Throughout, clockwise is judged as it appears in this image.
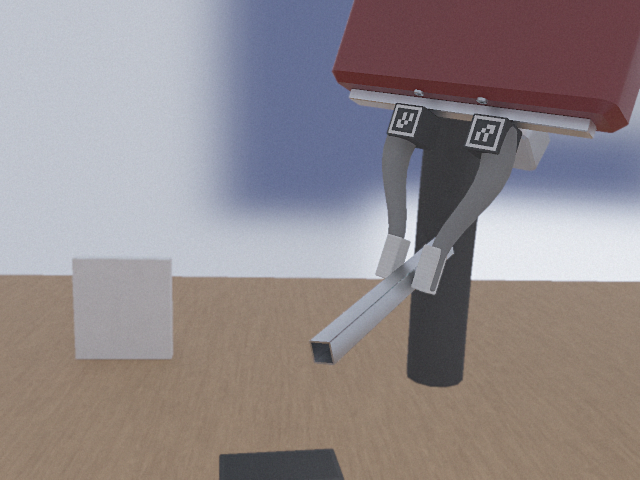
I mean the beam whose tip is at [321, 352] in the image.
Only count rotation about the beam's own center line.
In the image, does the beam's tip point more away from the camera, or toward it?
Toward
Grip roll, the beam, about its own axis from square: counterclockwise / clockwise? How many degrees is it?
Counterclockwise, 13.7°
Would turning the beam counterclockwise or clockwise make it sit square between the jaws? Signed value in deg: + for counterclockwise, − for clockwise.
-13.7
